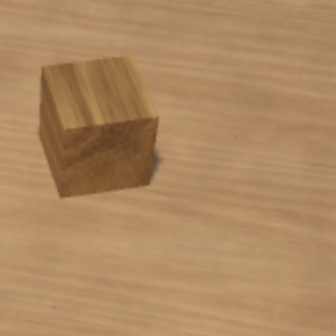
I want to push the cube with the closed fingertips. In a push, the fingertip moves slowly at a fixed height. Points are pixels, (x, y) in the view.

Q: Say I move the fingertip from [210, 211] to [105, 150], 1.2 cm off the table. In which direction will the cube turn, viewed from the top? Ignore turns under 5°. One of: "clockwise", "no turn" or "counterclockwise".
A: counterclockwise
